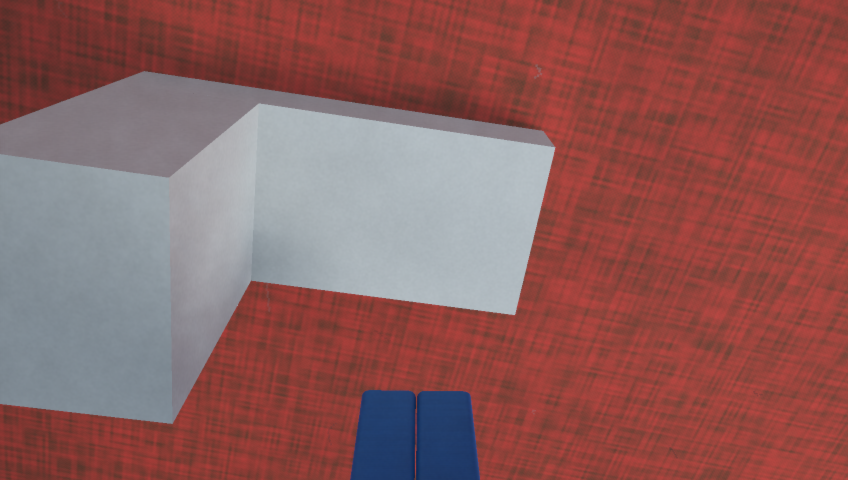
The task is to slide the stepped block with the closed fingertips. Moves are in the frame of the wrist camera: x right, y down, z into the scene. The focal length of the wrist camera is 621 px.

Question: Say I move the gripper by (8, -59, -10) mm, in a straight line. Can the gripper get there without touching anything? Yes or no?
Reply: Yes
